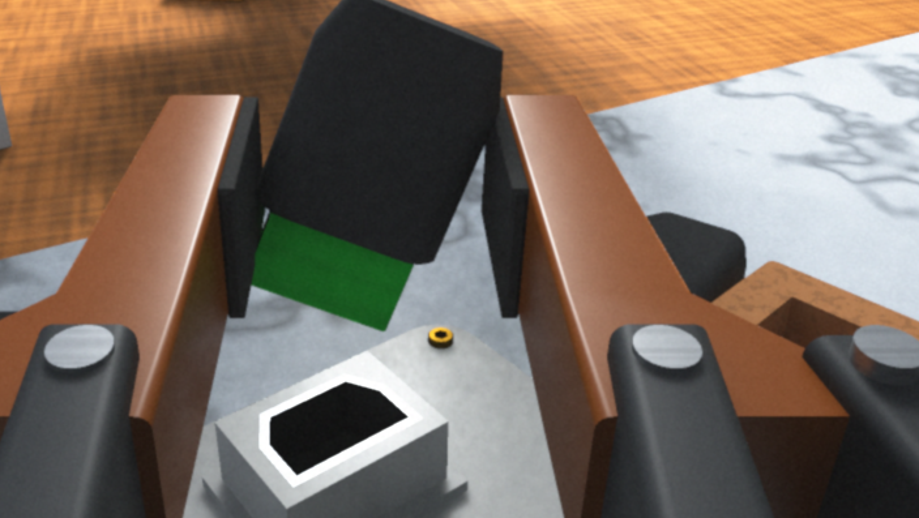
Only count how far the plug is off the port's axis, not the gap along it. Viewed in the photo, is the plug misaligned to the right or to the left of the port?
Left

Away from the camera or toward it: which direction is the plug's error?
Toward the camera.

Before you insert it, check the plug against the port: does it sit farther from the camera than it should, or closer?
Closer

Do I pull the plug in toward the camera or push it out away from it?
Push it out away from the camera, 2.2 mm.

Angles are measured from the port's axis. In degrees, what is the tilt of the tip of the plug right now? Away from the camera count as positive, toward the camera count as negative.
-12°

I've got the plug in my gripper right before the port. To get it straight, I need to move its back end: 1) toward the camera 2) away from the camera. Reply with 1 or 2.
1

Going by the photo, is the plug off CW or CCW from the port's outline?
It's off 36° CW.

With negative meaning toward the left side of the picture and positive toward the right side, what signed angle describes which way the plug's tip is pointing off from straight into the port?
-24°

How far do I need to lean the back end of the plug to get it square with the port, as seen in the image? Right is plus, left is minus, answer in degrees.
-24°

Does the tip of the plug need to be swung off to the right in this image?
Yes.
